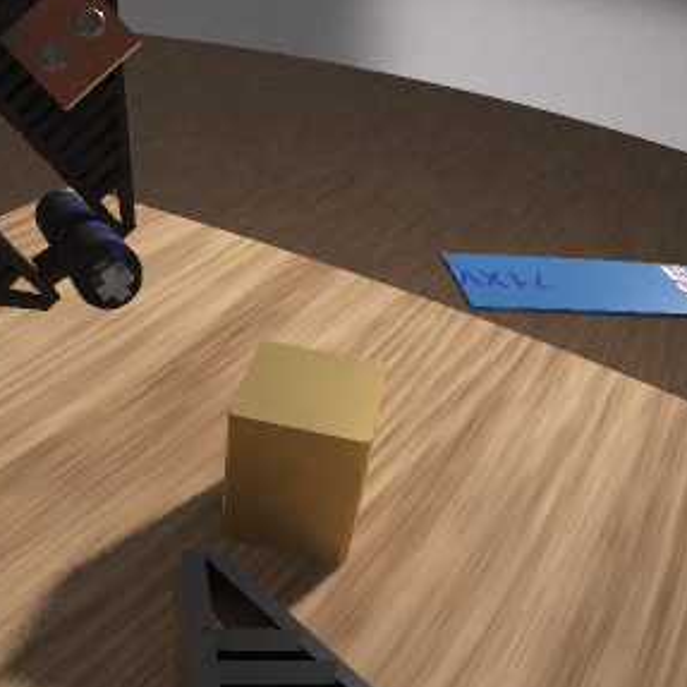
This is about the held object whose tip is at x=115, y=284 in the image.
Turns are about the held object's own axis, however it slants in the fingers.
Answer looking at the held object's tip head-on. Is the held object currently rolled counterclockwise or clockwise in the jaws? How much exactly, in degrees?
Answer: Clockwise, 9 deg
